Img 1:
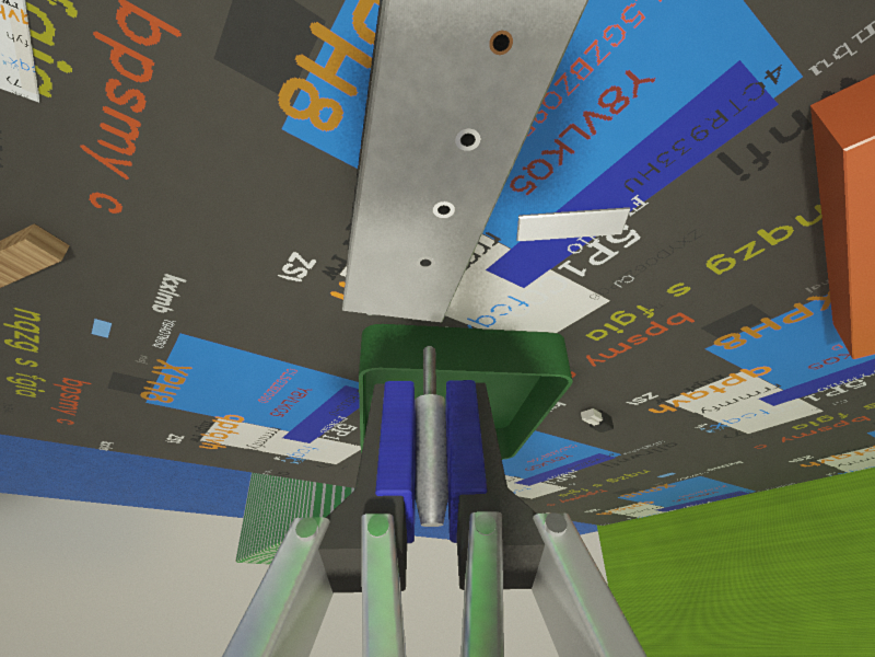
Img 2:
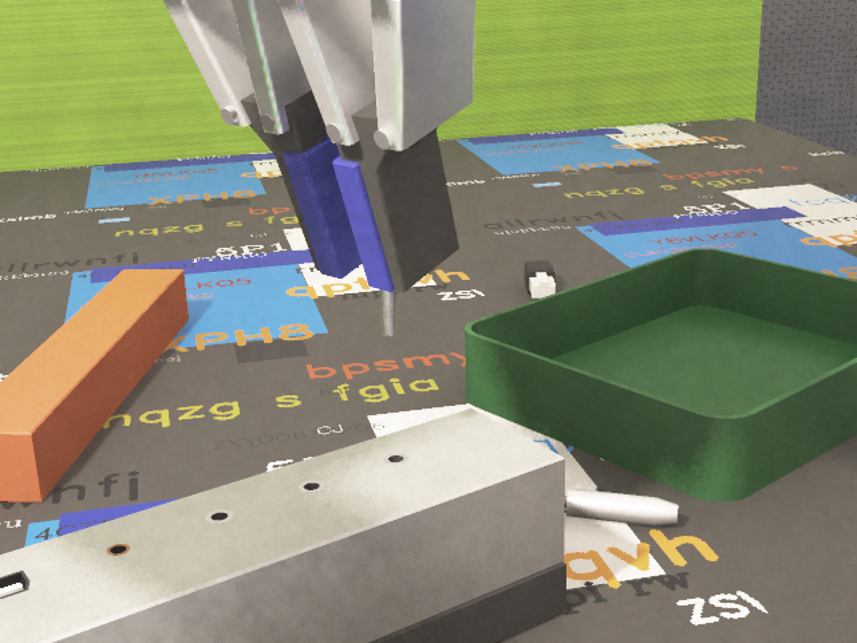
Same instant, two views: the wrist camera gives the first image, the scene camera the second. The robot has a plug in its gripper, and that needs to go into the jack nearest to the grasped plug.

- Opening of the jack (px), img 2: (395, 459)
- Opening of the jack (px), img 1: (425, 262)
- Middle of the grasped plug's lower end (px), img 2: (389, 334)
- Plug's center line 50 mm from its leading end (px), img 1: (431, 511)
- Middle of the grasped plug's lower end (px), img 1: (429, 348)
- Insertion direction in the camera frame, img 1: [-0.02, -0.84, 0.54]
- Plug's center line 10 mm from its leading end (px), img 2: (388, 298)
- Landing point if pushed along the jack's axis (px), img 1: (428, 263)
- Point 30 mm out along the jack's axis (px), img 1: (426, 332)

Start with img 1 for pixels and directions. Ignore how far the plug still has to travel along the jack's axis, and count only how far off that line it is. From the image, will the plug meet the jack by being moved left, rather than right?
Yes

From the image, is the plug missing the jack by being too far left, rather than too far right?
No

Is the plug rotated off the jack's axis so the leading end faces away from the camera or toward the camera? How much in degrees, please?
Toward, 1°
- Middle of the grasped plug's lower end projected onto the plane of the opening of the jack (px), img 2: (394, 457)
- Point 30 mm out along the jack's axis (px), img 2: (391, 356)
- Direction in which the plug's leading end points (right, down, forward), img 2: [0.01, 0.95, 0.32]

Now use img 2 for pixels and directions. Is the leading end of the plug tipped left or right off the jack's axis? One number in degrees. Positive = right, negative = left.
-1

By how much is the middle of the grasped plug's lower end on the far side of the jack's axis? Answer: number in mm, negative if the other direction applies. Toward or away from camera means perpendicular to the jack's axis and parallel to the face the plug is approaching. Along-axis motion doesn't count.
1

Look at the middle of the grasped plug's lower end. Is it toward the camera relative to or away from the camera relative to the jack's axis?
Away
